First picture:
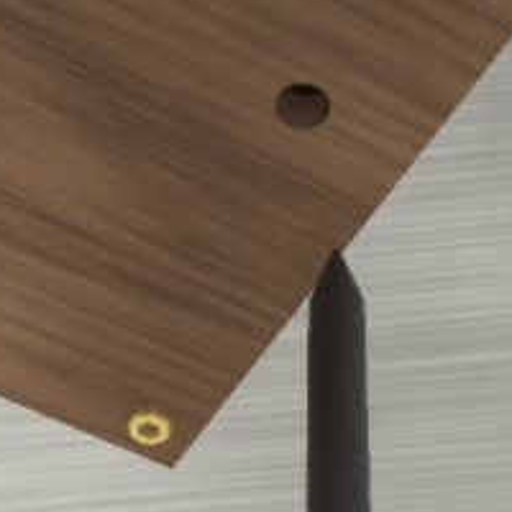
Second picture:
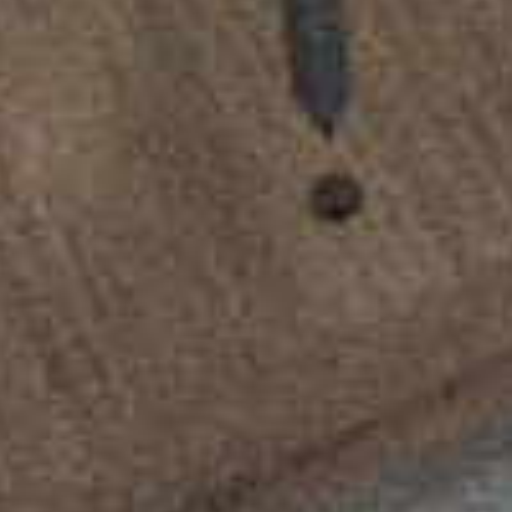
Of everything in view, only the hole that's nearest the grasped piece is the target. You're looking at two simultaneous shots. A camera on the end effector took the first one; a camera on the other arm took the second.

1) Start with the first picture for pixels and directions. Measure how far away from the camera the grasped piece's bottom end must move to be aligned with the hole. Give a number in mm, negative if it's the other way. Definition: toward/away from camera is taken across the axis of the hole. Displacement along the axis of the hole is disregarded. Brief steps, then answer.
The first picture: tip at (336,251), hole at (302,106)
The second picture: tip at (328,136), hole at (334,197)
Let g be the gap along the axis, d the offset away from the first picture's camera, and s the offset to the right in the first picture
s ≈ 3.8 mm
In the first picture it looks 12.0 mm out along the axis: 0.56 g + 0.83 d - 0.02 s = 12.0
In the second picture it looks 4.8 mm out along the axis: 0.54 g - 0.59 d - 0.61 s = 4.8
Solving: g = 16.7 mm, d = 3.3 mm
Answer: -3.3

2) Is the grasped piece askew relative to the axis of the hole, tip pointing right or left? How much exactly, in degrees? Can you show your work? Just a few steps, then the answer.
Tip at (336,251)
20 mm back along its center line: (337,414)
If it were straight, that would be at (328,414)
The difference has a component of 9.2 px right
At about 12.89 px/mm, that's 9.2 / 12.89 = 0.7 mm
Its back end leans asin(0.7 / 20) = 2° that way, so its tip points left
Answer: 2° left
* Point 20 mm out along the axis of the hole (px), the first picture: (291,242)
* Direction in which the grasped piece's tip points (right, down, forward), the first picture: [-0.01, -0.68, 0.73]
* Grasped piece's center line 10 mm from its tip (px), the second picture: (319,67)
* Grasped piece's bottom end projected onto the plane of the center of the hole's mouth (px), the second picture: (347,246)
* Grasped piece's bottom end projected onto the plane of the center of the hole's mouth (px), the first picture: (341,138)
